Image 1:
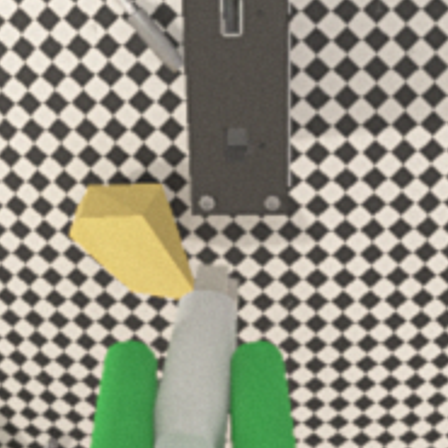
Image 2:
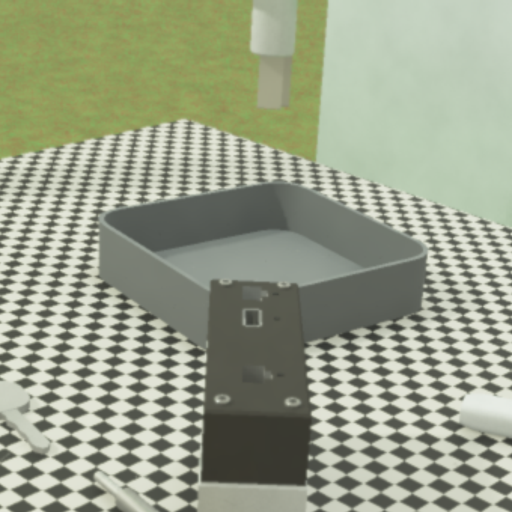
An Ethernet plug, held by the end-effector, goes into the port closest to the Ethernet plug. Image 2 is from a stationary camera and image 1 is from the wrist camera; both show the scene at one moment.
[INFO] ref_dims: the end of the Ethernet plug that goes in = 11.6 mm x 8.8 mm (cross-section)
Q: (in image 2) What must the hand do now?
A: Twist the Ethernet plug 2° counterclockwise, as seen from its back end. Then slide it straight in.
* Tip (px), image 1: (213, 287)
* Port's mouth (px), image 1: (235, 145)
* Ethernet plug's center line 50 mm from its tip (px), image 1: (188, 439)
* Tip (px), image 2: (269, 103)
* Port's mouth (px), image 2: (253, 374)
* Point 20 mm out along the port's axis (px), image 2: (256, 315)
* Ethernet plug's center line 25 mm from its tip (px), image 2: (274, 12)
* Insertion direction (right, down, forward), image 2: [-0.06, 0.89, 0.44]
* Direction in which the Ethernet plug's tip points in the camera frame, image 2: [-0.06, 0.89, 0.44]
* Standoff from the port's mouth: 8.50 cm
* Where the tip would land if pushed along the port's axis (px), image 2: (253, 374)
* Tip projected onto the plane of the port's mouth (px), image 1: (235, 145)
